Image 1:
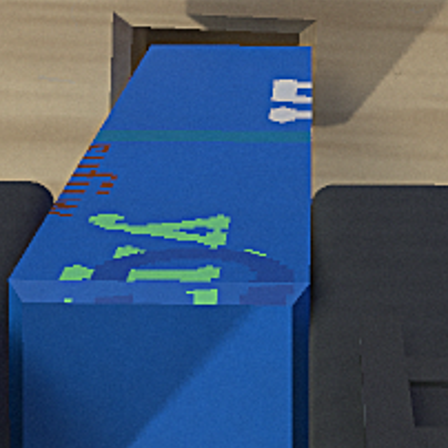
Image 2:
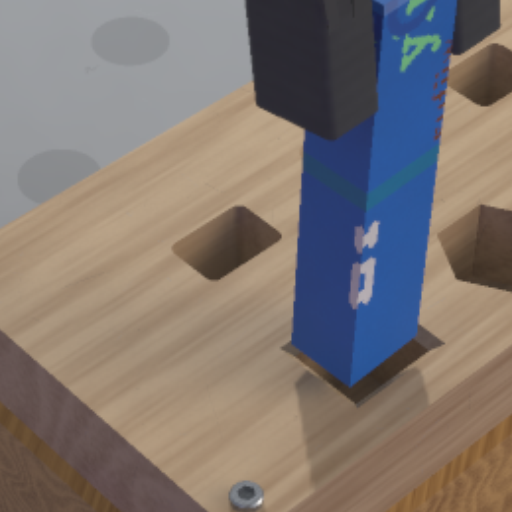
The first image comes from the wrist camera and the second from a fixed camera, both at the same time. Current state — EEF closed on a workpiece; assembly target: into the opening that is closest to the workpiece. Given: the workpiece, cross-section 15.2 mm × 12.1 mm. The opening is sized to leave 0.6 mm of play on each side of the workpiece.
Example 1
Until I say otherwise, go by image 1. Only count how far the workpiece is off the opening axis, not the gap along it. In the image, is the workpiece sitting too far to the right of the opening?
Yes

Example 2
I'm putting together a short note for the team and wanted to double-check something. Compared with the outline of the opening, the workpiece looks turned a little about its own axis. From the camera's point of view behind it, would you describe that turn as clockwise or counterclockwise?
Counterclockwise

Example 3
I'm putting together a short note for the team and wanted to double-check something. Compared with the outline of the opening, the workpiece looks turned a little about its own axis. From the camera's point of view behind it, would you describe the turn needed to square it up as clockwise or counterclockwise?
Clockwise
